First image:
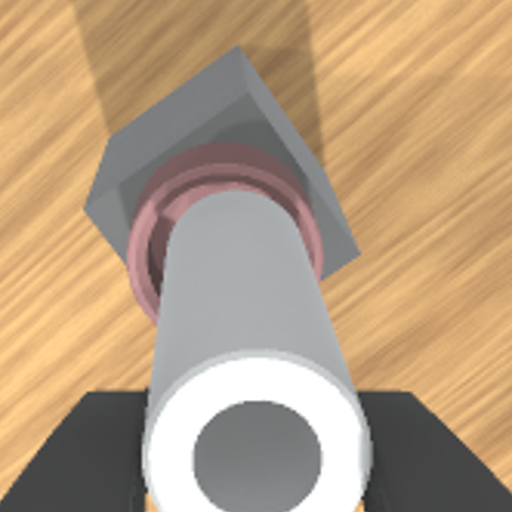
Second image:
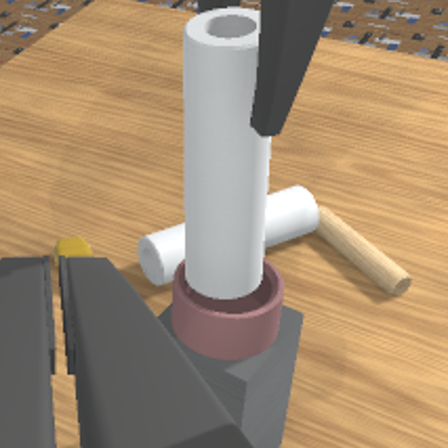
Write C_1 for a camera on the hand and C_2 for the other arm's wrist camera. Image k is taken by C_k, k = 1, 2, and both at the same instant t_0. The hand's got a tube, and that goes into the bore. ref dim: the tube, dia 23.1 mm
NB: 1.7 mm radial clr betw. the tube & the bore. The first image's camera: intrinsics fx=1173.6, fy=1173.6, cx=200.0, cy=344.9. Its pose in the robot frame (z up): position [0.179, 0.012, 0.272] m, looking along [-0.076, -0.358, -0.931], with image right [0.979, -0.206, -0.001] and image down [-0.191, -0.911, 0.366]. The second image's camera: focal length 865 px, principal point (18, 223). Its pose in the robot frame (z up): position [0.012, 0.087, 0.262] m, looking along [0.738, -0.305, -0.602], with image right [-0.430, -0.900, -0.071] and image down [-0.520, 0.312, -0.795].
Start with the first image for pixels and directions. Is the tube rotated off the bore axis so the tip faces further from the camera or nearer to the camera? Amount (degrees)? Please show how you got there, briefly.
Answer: If it were straight, the tube would be seen about 17° from end-on
It's seen about 14° from end-on
Its rear end leans 17 - 14 = 3° nearer to the camera, so its tip points further from the camera
Answer: Further, 3°
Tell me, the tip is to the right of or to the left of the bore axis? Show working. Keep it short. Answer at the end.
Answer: Tip at (235, 258), bore at (224, 261)
Gap along the axis ≈ 1.7 mm
Pushed straight in, it lands at (235, 255)
Its miss has a component of 10.7 px to the right
Scale that way ≈ 5.94 px/mm
Offset = 10.7 / 5.94 = 1.8 mm
Answer: Right
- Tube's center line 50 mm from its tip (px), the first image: (245, 355)
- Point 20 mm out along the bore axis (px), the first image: (227, 300)
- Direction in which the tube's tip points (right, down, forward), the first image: [0.00, -0.31, 0.95]
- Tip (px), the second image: (223, 273)
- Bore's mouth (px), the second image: (228, 280)
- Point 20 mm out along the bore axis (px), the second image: (233, 229)
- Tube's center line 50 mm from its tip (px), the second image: (227, 137)
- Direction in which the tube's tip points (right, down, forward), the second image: [0.12, 0.78, 0.61]
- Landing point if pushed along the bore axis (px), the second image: (222, 277)
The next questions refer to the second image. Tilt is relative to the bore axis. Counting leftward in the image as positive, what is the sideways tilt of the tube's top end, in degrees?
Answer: 3°
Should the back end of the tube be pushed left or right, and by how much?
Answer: Right, 3°
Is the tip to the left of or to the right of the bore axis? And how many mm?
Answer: Left, 1.7 mm
